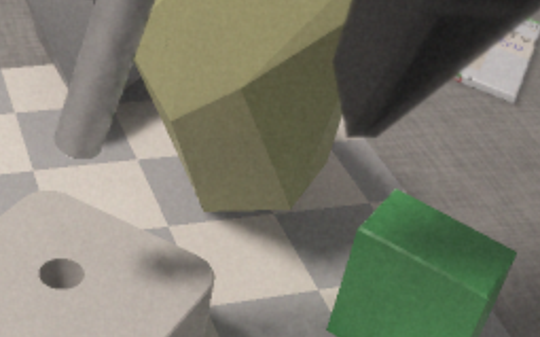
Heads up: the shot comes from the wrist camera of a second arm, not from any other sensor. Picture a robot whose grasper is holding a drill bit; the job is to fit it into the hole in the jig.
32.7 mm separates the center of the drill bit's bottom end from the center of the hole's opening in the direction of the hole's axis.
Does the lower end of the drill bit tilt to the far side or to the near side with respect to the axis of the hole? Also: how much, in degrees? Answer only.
Far side, 7 degrees
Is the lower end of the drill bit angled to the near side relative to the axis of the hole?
No
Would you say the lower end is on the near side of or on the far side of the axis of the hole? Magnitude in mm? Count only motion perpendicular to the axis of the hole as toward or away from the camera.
Near side, 2 mm
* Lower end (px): (76, 145)
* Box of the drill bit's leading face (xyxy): [57, 132, 95, 159]
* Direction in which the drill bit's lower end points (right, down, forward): [-0.24, 0.62, 0.75]
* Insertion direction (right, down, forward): [-0.04, 0.73, 0.68]
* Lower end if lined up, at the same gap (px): (65, 137)
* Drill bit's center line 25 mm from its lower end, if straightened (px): (82, 16)
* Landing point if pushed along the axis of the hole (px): (71, 282)
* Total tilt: 14 degrees
